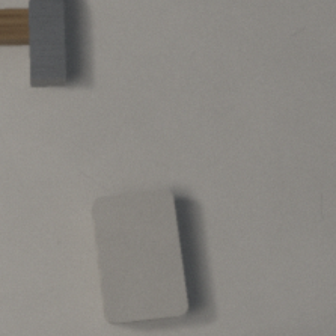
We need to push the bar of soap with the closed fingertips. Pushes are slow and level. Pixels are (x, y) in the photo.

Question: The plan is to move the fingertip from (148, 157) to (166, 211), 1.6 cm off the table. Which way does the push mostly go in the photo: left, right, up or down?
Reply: down

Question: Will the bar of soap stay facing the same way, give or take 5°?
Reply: No
